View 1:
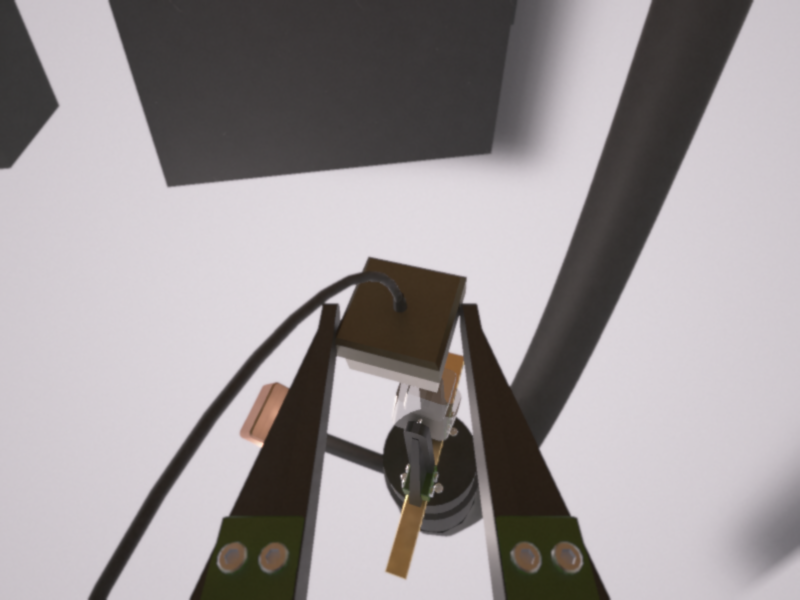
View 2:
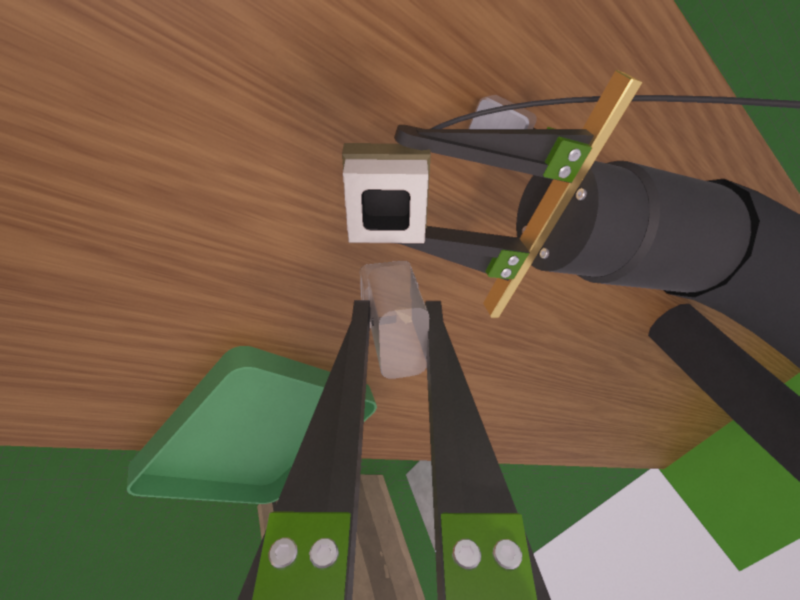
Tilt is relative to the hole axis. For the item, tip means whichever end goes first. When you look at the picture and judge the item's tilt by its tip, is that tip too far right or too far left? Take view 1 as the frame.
The tip is too far right.
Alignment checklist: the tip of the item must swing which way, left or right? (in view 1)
left
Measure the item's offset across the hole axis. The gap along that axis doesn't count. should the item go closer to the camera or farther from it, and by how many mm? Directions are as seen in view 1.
farther from the camera, 3.8 mm
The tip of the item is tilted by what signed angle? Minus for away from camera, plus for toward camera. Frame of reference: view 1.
-8°
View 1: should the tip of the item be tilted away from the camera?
no
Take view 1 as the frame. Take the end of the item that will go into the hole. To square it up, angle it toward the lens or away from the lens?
Toward the lens
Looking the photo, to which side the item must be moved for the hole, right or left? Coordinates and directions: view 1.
Left
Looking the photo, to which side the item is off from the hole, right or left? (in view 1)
Right
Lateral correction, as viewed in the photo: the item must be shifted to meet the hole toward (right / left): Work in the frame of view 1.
Left
